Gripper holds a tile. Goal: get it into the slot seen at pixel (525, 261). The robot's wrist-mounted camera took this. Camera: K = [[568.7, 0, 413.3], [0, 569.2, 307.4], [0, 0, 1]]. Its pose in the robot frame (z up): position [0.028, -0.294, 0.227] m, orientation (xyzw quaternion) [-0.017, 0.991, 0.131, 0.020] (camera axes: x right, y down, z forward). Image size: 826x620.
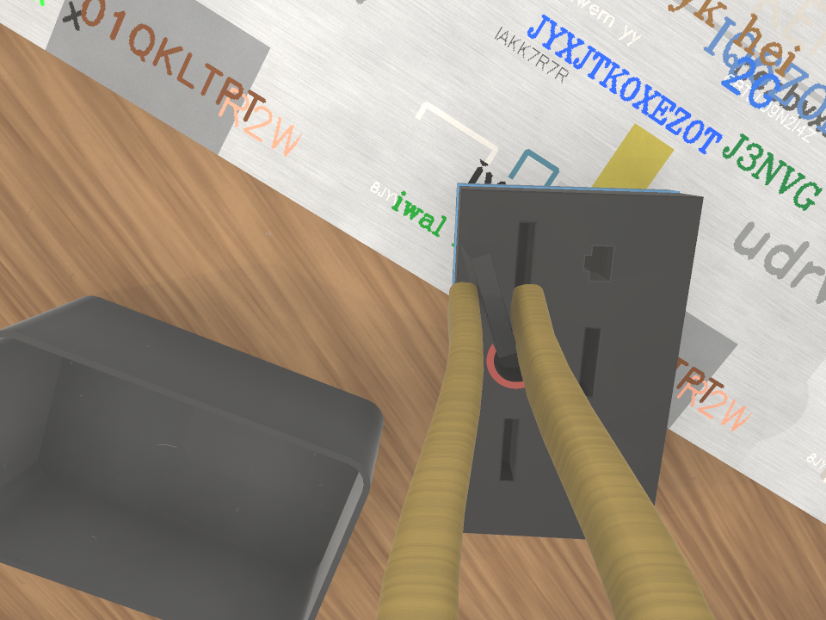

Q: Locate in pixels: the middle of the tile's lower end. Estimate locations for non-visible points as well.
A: [478, 279]
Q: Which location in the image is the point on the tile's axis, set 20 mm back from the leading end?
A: [486, 292]
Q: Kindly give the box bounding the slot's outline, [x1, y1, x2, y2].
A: [514, 223, 535, 297]
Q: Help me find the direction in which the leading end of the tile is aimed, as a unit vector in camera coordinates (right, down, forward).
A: [0.01, -0.22, 0.97]
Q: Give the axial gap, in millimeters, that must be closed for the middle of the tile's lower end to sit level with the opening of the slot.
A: Hard to tell from nearly end-on: roughly 7 to 27 mm. A look from the side would settle it.
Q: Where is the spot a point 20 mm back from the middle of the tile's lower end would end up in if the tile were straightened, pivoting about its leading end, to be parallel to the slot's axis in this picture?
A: [483, 294]
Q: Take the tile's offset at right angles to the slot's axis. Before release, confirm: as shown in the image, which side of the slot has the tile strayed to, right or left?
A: Left
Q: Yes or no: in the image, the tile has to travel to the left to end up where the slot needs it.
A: No
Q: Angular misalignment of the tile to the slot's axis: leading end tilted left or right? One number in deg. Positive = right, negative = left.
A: -2
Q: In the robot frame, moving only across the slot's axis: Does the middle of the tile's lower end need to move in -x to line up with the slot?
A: Yes
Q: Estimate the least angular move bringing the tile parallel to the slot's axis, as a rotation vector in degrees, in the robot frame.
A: [-2, 2, 0]
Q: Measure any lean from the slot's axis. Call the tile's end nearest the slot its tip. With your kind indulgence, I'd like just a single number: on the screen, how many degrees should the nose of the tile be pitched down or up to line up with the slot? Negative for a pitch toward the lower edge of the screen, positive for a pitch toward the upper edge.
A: +2°
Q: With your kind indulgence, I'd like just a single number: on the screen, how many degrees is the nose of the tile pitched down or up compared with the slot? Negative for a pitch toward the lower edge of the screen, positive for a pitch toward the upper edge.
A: -2°
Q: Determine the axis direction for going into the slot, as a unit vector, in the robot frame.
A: [0.00, 0.00, -1.00]
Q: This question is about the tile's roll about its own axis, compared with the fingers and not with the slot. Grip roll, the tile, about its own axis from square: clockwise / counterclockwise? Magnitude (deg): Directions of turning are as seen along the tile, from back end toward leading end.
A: 19° counterclockwise
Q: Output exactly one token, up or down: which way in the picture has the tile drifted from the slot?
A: down
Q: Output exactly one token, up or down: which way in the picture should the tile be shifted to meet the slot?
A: up
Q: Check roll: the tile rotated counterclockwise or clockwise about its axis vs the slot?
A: Counterclockwise
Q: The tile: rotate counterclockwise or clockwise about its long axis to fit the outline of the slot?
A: Clockwise
